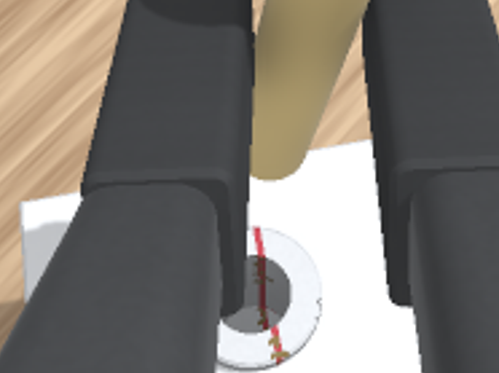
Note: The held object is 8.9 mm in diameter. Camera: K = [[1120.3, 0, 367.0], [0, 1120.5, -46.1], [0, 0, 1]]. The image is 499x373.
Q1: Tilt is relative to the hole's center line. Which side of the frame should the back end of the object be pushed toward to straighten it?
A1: Left
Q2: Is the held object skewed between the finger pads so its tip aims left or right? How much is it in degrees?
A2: 11° left
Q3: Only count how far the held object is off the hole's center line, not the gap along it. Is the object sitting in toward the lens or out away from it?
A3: out
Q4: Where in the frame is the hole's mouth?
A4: [252, 293]
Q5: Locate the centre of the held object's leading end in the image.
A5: [268, 143]
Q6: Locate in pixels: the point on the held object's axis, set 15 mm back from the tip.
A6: [289, 81]
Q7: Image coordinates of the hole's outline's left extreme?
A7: [212, 295]
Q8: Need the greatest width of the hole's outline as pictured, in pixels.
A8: 80
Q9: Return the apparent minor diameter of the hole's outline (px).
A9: 77
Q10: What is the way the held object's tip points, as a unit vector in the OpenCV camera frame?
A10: [-0.21, 0.55, 0.81]
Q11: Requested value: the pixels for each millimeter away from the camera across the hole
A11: 8.2
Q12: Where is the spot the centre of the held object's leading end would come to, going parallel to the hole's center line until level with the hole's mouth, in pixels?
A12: [268, 213]
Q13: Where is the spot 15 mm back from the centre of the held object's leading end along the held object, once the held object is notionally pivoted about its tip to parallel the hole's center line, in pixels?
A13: [268, 81]
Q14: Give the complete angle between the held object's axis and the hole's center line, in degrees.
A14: 8
